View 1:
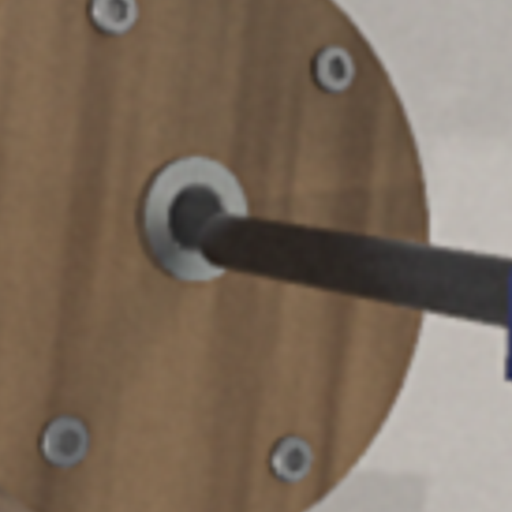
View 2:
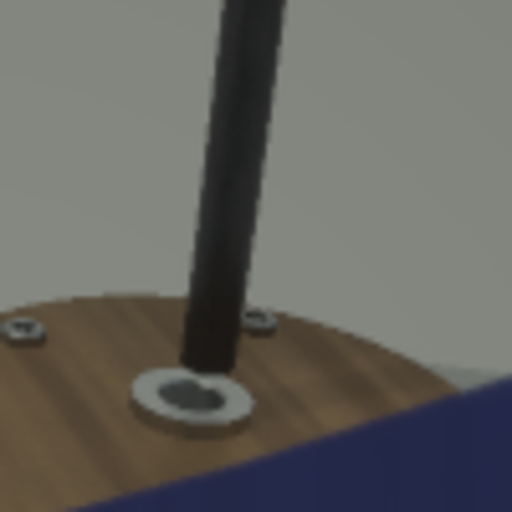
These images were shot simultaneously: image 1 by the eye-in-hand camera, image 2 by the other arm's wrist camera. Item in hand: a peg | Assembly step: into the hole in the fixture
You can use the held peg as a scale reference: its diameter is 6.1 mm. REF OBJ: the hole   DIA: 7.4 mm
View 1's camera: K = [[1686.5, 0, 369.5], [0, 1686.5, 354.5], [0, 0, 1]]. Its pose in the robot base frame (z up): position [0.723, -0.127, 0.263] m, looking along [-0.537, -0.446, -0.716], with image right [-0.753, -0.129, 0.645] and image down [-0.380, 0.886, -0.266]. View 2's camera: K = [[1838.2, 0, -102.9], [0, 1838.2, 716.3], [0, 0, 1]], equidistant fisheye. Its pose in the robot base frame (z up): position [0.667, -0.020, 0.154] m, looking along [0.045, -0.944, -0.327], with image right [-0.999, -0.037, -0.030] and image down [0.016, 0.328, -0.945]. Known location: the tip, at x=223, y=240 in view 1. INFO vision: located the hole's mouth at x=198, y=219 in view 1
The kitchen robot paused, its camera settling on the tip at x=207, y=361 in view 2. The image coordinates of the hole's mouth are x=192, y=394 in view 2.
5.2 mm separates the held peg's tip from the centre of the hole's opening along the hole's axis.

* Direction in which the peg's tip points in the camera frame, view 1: [-0.58, -0.15, 0.80]
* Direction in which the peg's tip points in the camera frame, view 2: [-0.02, 0.72, 0.69]
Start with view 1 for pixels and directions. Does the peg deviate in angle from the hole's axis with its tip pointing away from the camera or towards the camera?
Away
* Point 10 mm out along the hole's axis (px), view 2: x=204, y=312
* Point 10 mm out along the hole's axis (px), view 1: x=251, y=217
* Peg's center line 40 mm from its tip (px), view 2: x=252, y=19
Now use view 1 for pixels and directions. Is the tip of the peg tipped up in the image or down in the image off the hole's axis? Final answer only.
Up
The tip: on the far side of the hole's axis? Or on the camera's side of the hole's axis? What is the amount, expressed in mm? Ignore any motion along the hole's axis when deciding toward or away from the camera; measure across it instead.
Camera's side, 0.4 mm
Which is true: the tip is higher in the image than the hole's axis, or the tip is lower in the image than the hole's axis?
Lower
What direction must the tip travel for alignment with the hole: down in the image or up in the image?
Up
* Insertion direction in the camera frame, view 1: [-0.64, -0.04, 0.76]
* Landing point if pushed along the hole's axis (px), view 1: x=195, y=241
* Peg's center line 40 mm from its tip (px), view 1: x=451, y=282
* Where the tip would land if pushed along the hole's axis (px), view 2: x=201, y=404
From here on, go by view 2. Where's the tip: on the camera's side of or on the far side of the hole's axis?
Camera's side
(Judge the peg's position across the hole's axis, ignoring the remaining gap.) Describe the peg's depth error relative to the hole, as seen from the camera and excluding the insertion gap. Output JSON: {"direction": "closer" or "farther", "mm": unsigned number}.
{"direction": "closer", "mm": 2.2}
